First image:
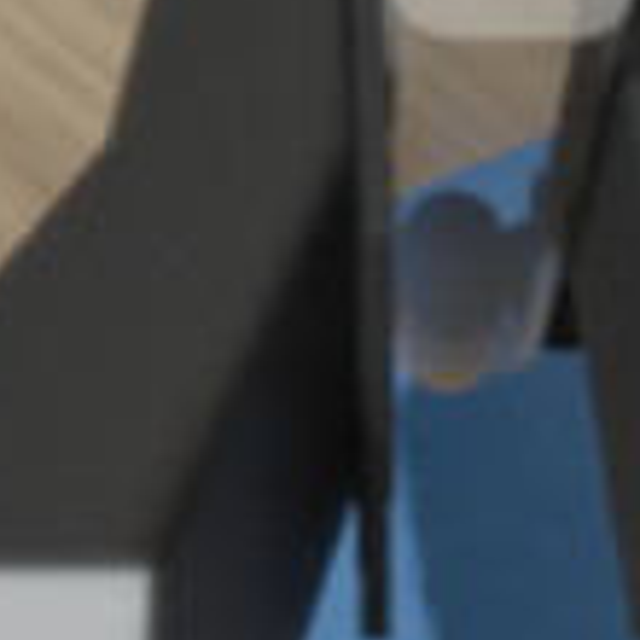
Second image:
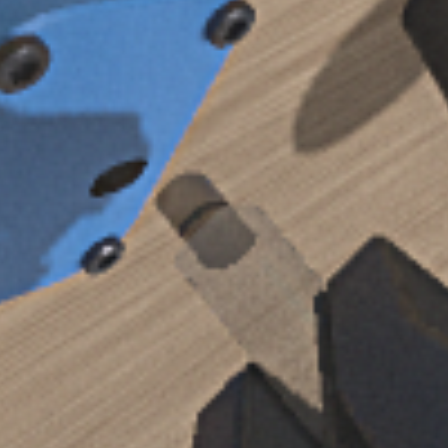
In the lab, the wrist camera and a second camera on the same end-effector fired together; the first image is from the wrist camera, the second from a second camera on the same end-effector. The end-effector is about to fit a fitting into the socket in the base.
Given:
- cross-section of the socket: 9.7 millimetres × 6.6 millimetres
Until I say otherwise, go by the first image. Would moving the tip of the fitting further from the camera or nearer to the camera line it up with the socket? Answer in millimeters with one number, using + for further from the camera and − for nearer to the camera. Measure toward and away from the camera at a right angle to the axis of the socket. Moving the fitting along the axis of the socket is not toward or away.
8
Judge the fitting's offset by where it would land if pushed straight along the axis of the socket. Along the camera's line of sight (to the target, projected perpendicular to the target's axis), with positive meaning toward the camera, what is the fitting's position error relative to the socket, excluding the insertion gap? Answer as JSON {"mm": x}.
{"mm": 8}
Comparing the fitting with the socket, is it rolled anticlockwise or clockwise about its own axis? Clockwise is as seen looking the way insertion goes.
Clockwise
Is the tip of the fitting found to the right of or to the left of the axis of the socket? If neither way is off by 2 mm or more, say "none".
Left
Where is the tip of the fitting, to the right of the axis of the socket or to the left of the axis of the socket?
Left
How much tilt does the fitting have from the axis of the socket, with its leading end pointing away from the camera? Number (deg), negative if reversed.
-1
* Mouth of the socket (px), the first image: [551, 283]
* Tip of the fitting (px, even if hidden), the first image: [445, 320]
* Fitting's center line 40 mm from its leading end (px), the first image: [485, 64]
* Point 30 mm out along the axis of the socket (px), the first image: [595, 121]
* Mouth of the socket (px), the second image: [118, 177]
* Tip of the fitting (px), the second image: [179, 189]
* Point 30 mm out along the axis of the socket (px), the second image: [254, 348]
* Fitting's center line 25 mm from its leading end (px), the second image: [306, 341]
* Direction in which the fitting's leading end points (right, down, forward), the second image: [-0.62, -0.70, 0.35]
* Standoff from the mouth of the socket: 10 mm
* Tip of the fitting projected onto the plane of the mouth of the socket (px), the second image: [132, 132]
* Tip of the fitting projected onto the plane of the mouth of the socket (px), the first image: [437, 367]
